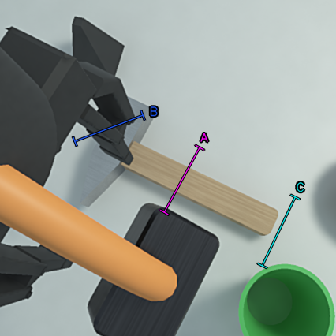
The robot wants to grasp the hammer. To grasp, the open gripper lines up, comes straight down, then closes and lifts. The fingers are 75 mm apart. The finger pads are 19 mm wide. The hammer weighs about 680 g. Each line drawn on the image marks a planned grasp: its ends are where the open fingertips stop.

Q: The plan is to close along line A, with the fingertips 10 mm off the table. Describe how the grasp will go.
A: It swings in the fingers, since they grip too far from its center of mass.
